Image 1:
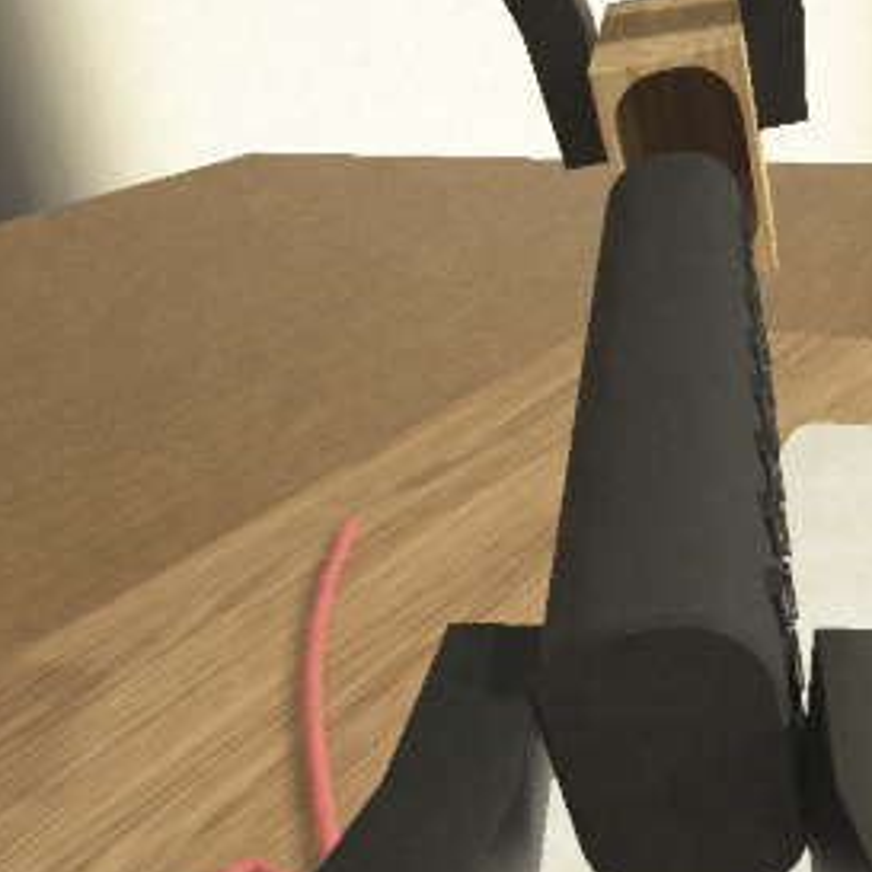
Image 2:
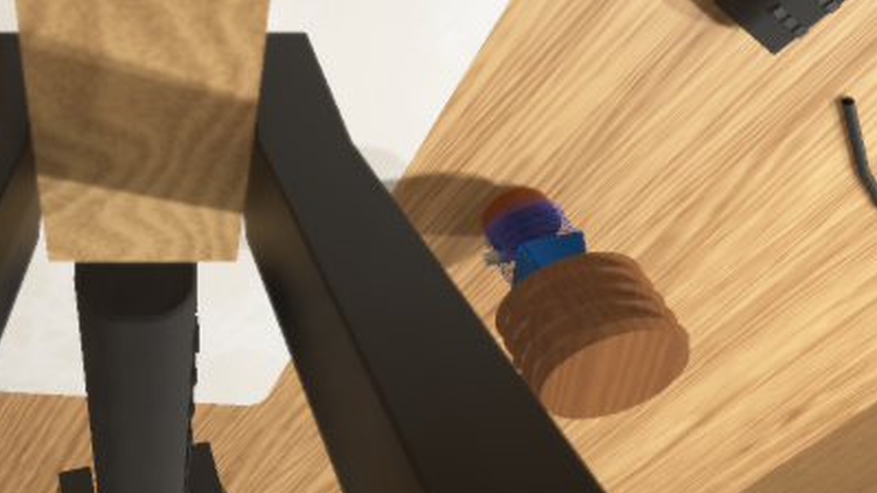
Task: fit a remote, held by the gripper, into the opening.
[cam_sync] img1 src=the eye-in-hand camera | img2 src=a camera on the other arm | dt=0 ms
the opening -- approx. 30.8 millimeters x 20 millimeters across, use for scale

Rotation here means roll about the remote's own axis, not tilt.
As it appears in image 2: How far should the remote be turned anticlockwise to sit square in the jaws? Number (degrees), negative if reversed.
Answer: 12
